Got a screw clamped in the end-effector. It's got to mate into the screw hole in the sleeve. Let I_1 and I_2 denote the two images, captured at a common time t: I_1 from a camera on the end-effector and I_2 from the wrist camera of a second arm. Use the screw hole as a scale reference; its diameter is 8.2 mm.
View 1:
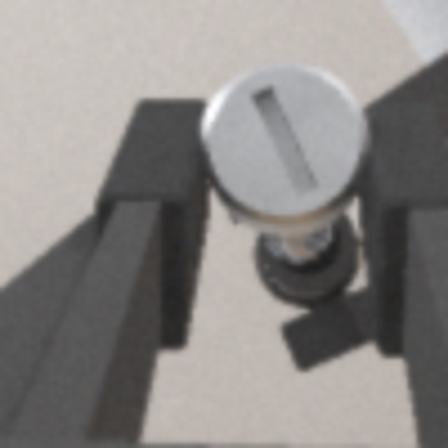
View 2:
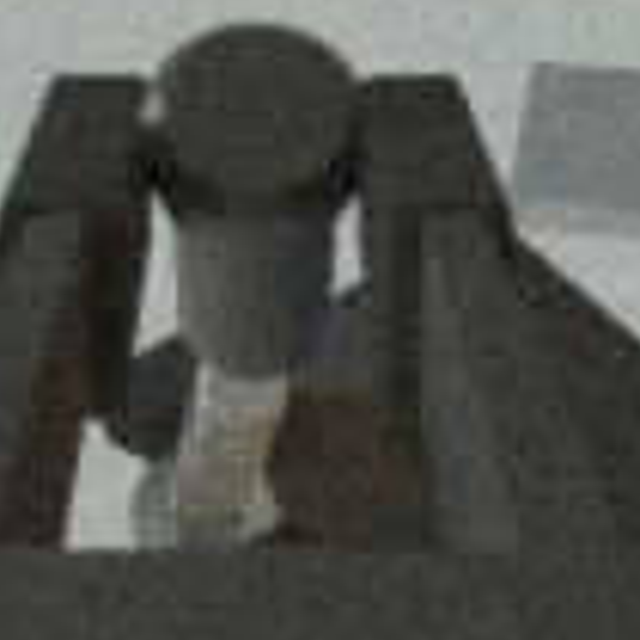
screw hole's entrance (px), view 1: [307, 242]
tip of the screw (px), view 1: [297, 228]
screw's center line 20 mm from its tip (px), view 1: [291, 191]
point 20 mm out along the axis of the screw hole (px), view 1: [308, 231]
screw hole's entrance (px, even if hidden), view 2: [254, 307]
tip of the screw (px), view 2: [243, 380]
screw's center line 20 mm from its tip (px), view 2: [219, 461]
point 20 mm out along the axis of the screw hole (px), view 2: [254, 397]
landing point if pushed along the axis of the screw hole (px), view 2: [242, 297]
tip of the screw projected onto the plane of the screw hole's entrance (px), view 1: [297, 238]
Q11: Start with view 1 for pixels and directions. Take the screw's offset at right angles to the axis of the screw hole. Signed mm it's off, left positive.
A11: 1.3 mm
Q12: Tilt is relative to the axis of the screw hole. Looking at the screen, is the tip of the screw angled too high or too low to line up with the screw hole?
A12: Too low
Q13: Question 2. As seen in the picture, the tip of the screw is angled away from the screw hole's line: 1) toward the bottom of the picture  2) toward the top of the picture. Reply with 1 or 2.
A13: 1
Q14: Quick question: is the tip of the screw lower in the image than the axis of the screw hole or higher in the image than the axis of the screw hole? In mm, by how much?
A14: 0.5 mm higher
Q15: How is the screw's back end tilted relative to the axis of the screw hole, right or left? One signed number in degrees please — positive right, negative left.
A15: -1
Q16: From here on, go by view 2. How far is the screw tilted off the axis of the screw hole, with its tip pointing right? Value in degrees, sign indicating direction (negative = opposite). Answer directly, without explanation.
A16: 7
